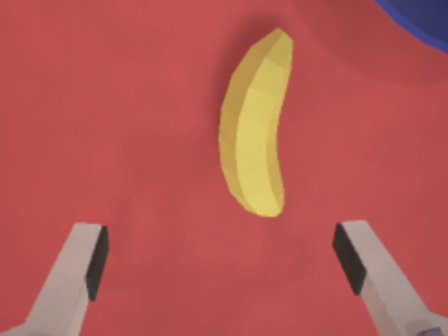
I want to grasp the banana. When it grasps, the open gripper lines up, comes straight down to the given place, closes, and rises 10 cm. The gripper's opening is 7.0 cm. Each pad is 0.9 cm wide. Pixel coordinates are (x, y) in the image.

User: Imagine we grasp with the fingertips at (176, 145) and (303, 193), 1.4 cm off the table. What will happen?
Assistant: It slips out of the fingers as they lift.
